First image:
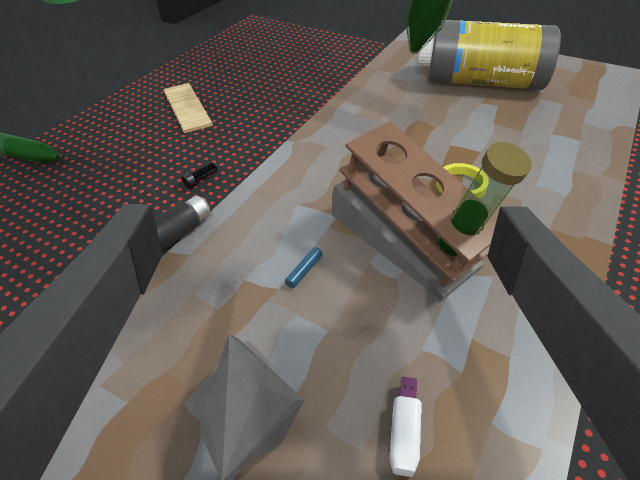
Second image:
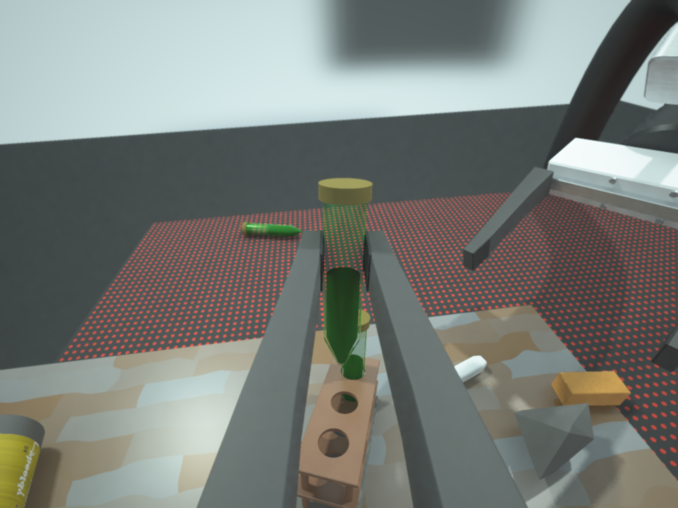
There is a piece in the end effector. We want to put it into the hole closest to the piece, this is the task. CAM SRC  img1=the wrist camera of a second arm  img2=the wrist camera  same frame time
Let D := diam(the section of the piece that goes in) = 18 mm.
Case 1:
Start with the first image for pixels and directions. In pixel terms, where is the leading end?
(413, 51)

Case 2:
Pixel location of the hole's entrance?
(391, 152)

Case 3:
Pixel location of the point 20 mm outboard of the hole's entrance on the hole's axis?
(400, 128)

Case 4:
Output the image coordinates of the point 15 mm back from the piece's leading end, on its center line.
(423, 23)

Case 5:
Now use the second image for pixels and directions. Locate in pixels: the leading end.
(341, 362)

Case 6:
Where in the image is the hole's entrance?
(333, 442)

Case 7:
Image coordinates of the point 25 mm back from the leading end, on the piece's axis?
(342, 321)

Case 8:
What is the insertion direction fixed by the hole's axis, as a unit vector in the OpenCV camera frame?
[-0.01, 0.92, 0.40]

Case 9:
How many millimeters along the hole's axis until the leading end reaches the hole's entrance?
69 mm

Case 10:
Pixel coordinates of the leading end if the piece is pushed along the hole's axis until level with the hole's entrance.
(339, 451)

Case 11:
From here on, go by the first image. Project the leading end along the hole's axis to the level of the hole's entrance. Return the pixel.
(380, 150)

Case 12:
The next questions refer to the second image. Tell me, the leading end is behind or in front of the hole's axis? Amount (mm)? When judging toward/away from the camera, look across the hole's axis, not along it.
6 mm in front

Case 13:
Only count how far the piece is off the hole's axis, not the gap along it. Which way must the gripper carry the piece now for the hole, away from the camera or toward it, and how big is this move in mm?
Away from the camera, 6 mm.

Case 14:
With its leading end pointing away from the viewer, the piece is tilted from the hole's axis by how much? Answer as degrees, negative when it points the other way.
0

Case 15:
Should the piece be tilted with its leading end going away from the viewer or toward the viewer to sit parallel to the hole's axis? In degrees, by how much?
0 deg
